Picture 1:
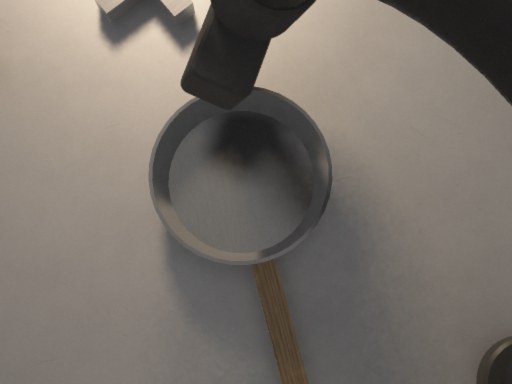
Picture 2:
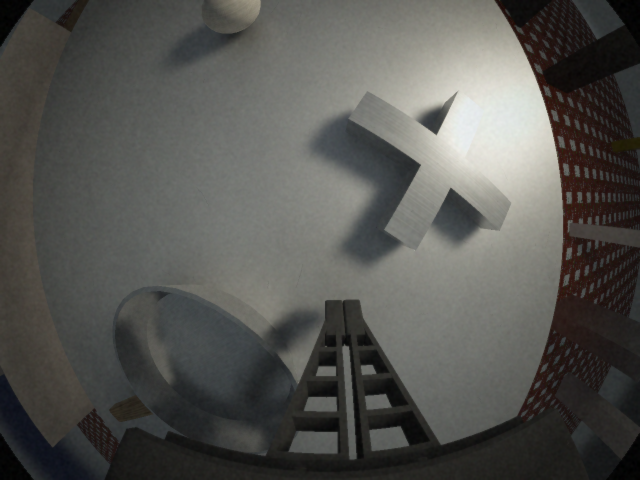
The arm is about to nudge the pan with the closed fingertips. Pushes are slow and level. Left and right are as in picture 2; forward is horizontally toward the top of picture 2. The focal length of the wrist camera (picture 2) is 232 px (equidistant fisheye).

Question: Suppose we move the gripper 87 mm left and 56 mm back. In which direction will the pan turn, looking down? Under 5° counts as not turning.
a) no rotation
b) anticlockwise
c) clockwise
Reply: a

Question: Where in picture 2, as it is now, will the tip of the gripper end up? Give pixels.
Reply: [221, 367]

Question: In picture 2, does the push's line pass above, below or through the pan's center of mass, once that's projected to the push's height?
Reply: Through it
